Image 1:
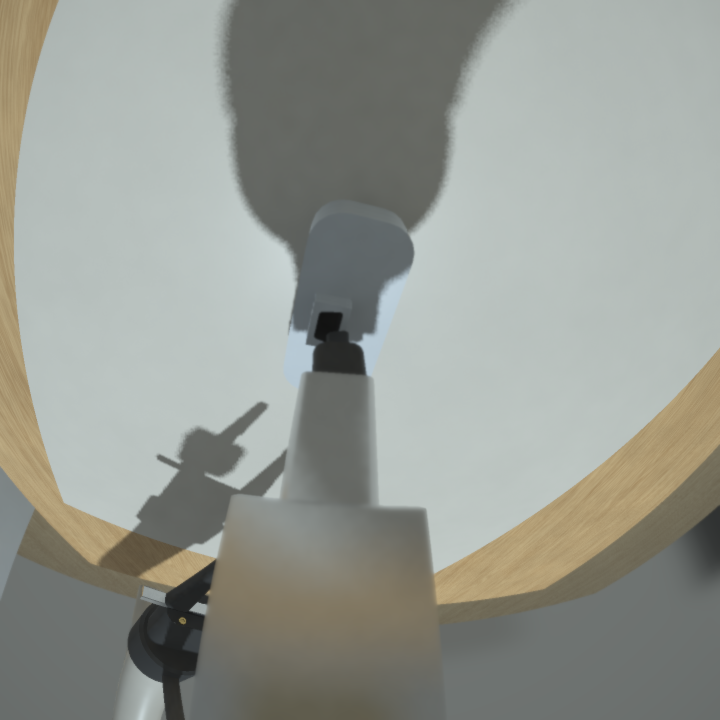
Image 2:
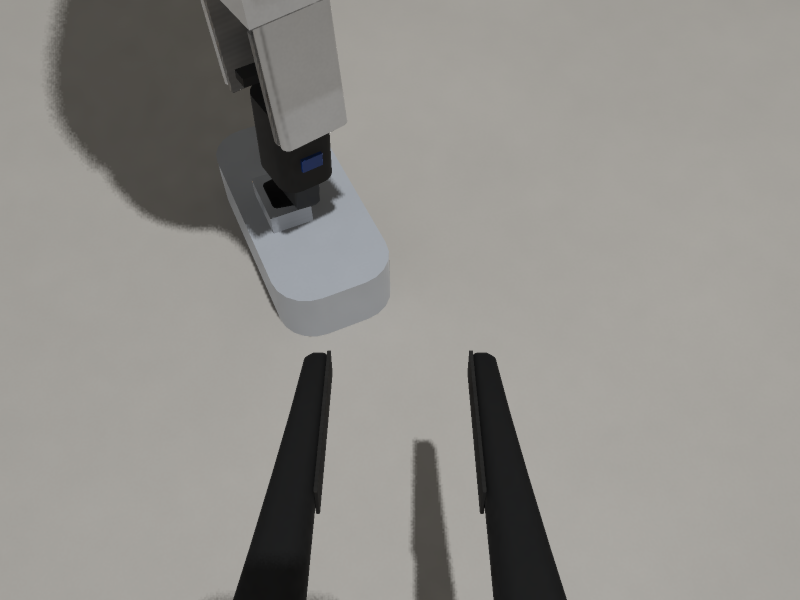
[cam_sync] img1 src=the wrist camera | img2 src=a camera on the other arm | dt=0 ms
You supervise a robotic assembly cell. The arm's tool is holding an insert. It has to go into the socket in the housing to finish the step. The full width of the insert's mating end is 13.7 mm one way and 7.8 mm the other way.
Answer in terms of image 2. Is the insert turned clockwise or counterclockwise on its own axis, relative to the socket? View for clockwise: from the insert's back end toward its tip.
counterclockwise
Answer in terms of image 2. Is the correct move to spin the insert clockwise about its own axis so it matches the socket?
yes
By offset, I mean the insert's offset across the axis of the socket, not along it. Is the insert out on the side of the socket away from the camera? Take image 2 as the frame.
No
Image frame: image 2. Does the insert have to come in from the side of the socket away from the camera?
No
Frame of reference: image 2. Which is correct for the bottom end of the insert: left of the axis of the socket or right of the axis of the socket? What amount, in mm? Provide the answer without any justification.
right, 5.5 mm
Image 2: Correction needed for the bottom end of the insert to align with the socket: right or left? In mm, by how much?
left, 5.5 mm
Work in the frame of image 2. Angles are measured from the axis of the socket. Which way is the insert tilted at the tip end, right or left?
Left
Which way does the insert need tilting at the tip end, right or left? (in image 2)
Right
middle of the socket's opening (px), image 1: (327,327)
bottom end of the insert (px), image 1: (336,342)
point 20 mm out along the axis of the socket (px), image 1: (325,362)
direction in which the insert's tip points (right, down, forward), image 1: [-0.08, -0.63, 0.77]
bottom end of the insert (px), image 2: (299,196)
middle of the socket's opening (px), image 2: (280,192)
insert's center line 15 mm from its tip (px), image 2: (295,160)
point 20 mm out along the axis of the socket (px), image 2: (271,143)
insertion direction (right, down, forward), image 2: [0.02, 0.59, 0.81]
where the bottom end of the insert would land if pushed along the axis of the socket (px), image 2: (300,198)
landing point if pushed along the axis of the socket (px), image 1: (336,341)
